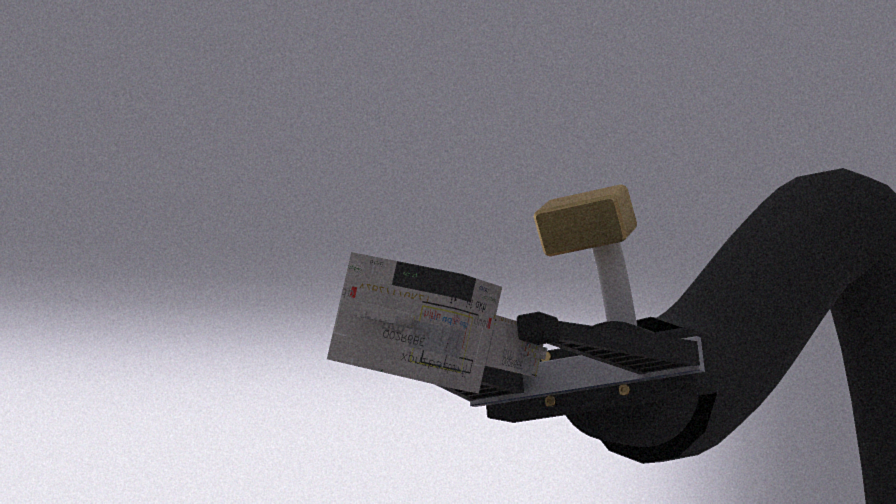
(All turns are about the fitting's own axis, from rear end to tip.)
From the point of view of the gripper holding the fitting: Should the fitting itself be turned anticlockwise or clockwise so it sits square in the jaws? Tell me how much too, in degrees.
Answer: 20° clockwise
